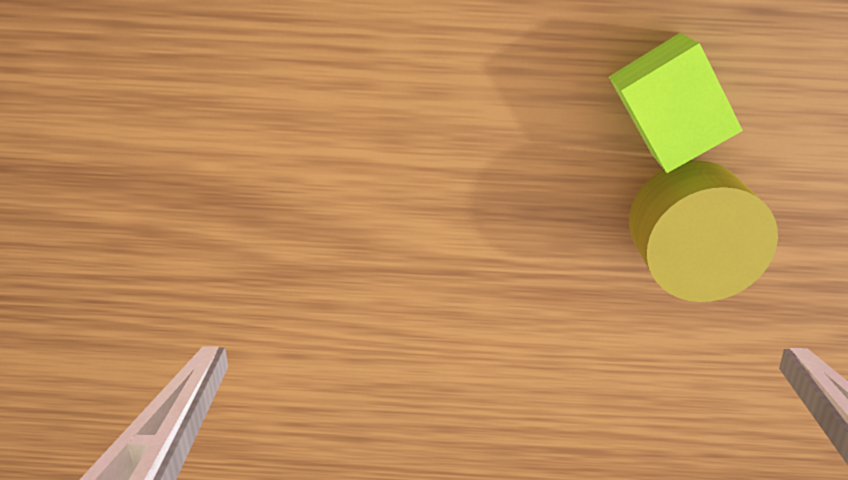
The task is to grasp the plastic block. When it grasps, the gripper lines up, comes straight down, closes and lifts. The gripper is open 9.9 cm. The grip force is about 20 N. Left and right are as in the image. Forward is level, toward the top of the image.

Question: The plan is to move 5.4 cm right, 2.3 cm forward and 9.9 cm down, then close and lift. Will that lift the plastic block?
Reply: Yes

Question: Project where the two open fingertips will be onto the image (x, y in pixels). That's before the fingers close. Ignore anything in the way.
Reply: (494, 94) and (839, 91)

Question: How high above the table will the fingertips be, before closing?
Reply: 0.5 cm
